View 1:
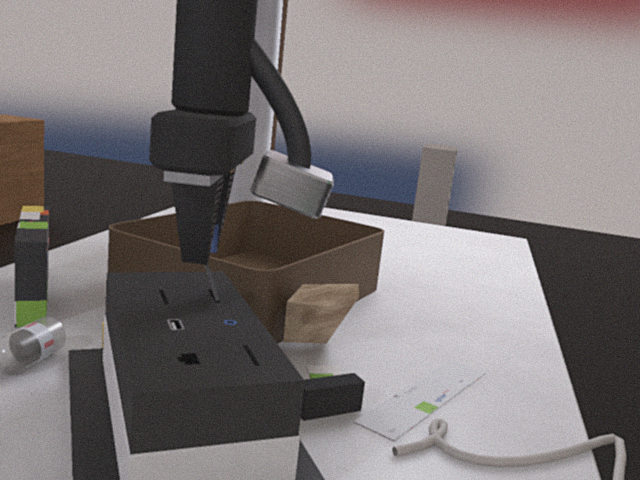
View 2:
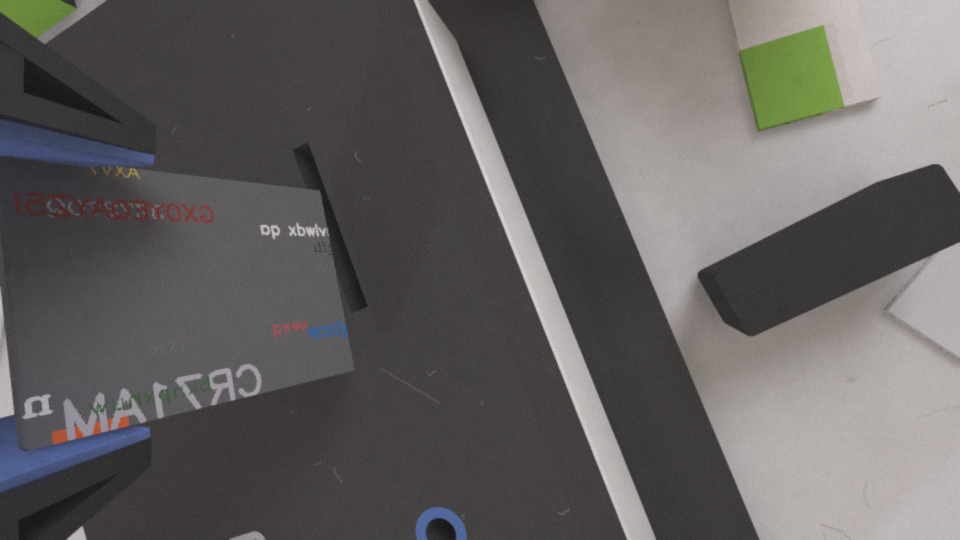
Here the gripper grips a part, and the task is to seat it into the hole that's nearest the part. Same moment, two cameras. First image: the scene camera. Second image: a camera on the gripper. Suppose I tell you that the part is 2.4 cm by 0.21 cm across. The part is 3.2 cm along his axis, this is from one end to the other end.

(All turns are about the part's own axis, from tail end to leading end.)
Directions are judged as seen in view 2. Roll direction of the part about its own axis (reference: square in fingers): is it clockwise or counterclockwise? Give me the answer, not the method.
Counterclockwise

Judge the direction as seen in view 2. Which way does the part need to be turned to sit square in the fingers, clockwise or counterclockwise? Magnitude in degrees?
Clockwise, 16°
